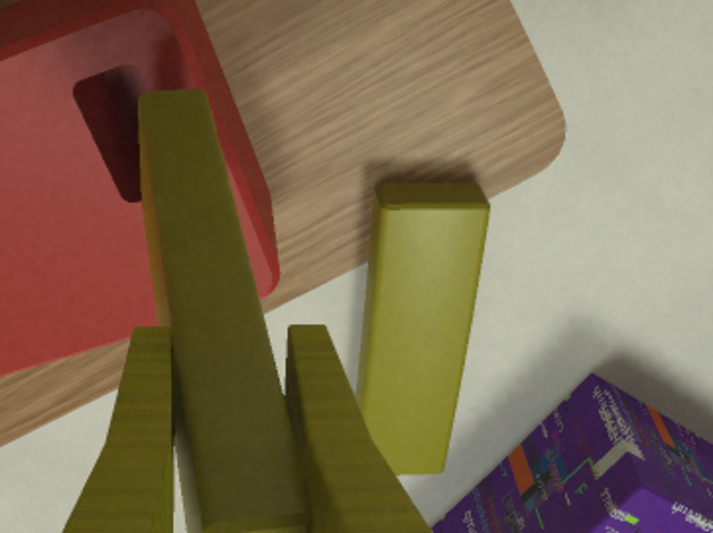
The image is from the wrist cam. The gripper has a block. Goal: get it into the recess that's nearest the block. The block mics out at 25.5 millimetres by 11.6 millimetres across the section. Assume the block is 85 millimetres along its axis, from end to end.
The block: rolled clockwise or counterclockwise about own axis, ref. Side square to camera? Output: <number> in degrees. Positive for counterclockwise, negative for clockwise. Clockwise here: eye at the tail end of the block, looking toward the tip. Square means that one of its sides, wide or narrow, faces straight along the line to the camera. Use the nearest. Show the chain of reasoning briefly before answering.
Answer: Across its tip, its midline runs from (144, 152) to (200, 148)
Square to the camera, that would run from (145, 155) to (200, 145)
So it's rolled about 8° clockwise
Answer: -8

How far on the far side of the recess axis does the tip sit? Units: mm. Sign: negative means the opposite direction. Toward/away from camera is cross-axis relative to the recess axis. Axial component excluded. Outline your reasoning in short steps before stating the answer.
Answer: Tip at (172, 150), recess at (130, 135)
Gap along the axis ≈ 10.9 mm
Pushed straight in, it lands at (174, 124)
Its miss has a component of 16.1 px to the near side
Scale that way ≈ 4.91 px/mm
Offset = 16.1 / 4.91 = 3.3 mm
Answer: -3.3

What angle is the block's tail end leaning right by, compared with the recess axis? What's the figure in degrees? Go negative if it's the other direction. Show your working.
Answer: Tip at (172, 150)
50 mm back along its center line: (212, 361)
If it were straight, that would be at (163, 324)
The difference has a component of 54.4 px right
At about 7.59 px/mm, that's 54.4 / 7.59 = 7.2 mm
Its tail end leans asin(7.2 / 50) = 8° that way, so its tip points left
Answer: 8

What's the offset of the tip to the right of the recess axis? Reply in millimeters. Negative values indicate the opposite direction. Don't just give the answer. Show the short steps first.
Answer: Tip at (172, 150), recess at (130, 135)
Gap along the axis ≈ 10.9 mm
Pushed straight in, it lands at (174, 124)
Its miss has a component of 42.9 px right
Scale that way ≈ 5.47 px/mm
Offset = 42.9 / 5.47 = 7.8 mm
Answer: 7.8

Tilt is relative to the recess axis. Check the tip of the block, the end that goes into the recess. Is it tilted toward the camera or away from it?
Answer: Toward the camera

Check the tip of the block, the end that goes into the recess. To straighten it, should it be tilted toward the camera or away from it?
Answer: Away from it

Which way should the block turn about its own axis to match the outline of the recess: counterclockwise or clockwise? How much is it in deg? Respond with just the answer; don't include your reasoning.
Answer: Counterclockwise, 20°

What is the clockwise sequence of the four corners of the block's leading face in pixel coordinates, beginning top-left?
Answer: (142, 94), (201, 90), (200, 202), (146, 206)

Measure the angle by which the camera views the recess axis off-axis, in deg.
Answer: 26°

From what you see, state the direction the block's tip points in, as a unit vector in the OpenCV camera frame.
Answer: [-0.11, -0.69, 0.71]

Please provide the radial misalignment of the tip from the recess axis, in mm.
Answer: 8.5 mm
